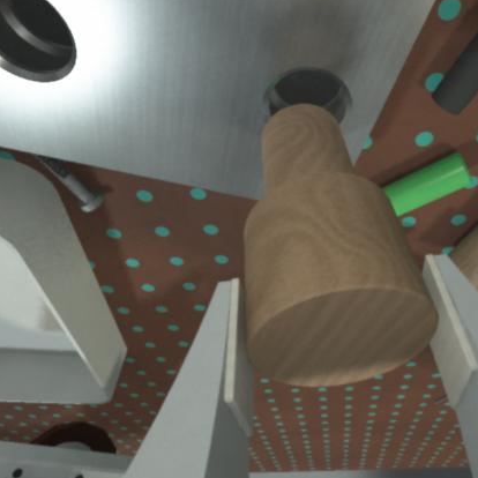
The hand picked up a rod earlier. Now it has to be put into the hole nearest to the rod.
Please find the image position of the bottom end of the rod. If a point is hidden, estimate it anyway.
(301, 137)
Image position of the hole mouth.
(307, 110)
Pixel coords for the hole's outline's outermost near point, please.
(308, 73)
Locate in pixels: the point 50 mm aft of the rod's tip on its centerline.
(326, 260)
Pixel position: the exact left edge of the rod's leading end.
(266, 139)
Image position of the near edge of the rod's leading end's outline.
(301, 106)
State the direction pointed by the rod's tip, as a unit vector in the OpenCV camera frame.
[-0.14, -0.69, 0.71]
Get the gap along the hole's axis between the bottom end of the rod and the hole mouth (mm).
10.7 mm
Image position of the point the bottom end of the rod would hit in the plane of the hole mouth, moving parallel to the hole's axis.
(301, 119)
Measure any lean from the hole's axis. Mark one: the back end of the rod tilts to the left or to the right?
right
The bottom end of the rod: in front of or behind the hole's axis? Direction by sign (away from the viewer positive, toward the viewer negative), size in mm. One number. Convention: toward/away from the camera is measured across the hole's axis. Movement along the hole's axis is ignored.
3.3
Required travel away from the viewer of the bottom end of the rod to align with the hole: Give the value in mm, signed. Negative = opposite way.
-3.3
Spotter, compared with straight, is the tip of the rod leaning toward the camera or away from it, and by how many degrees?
Away from the camera, 3°
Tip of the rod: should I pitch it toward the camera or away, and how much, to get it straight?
Toward, 3°
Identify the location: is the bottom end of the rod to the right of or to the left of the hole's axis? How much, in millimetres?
left, 2.0 mm
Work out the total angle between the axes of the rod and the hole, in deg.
8°
